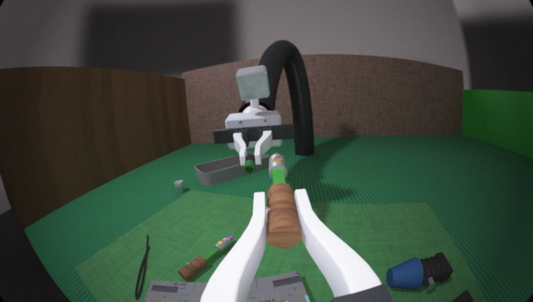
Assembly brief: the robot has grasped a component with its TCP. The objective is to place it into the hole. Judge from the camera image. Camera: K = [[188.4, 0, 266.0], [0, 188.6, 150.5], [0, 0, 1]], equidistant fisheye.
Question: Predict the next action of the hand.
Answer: Tilt the component's back end 2 degrees further from the camera, pivoting on its tip. Shift the component 23 mm to the left and 19 mm further from the camera. Then slide it straight in.
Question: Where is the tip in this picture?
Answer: (276, 156)
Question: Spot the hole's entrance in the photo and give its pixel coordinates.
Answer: (249, 169)
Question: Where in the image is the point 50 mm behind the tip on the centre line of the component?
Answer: (279, 190)
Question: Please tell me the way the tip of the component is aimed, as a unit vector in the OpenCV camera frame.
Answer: [0.01, -0.37, 0.93]
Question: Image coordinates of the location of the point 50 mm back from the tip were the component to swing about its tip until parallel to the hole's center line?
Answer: (281, 193)
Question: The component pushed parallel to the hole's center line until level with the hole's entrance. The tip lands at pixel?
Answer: (275, 151)
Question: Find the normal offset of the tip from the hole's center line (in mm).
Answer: 30 mm
